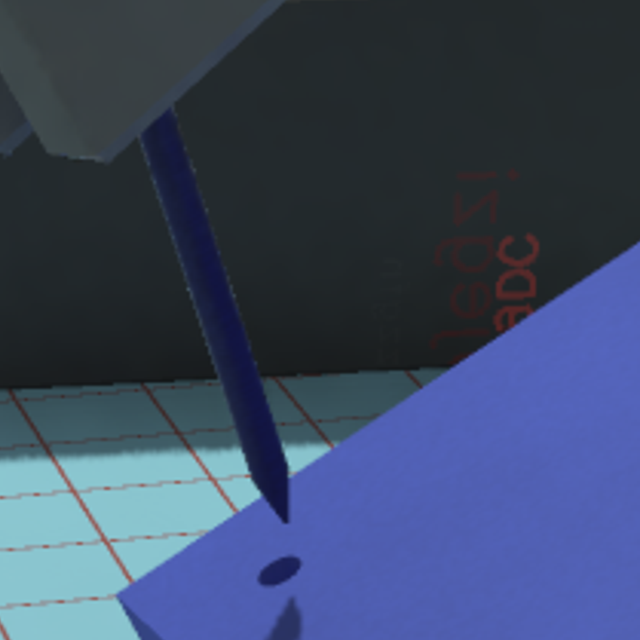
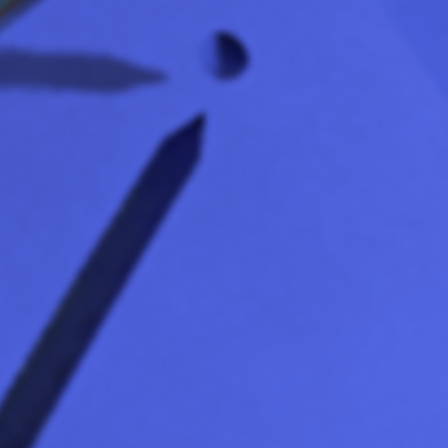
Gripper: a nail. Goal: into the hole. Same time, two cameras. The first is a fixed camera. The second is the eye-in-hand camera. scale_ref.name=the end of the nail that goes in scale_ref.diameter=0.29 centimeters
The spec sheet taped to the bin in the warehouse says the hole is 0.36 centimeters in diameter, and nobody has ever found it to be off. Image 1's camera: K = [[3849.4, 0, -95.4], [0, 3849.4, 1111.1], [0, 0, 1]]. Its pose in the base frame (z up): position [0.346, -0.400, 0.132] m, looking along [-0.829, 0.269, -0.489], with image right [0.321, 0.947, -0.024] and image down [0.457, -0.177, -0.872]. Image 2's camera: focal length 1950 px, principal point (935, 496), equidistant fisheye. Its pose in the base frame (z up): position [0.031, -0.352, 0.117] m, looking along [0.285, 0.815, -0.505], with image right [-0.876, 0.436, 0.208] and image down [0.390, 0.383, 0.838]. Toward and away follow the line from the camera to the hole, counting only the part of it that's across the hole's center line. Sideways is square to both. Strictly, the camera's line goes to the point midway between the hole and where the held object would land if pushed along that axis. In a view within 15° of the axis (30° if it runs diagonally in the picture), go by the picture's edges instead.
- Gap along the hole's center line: 4 mm

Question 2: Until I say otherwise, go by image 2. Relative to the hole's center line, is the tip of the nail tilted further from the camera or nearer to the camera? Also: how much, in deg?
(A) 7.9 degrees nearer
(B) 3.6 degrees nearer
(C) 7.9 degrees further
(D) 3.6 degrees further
A
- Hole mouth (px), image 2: (223, 56)
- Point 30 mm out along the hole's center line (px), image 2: (40, 276)
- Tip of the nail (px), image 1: (286, 522)

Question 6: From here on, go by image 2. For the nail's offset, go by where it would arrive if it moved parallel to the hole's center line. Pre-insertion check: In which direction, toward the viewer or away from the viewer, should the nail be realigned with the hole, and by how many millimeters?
Toward the viewer, 2 mm

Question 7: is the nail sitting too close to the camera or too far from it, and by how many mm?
too far from the camera, 2 mm
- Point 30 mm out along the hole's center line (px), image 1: (111, 248)
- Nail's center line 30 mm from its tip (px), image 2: (16, 425)
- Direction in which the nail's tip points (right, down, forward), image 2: [0.06, -0.69, 0.73]
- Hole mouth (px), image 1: (279, 571)
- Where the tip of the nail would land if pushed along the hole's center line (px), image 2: (224, 89)
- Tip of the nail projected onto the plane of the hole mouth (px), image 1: (307, 563)
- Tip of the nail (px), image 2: (204, 114)

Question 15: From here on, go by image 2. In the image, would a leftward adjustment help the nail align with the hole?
Yes

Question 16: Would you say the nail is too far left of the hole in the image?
No
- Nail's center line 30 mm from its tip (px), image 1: (175, 182)
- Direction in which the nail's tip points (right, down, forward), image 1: [0.32, 0.69, 0.64]

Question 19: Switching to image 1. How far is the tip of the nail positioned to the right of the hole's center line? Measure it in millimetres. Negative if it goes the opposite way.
2

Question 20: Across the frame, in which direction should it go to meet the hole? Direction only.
left
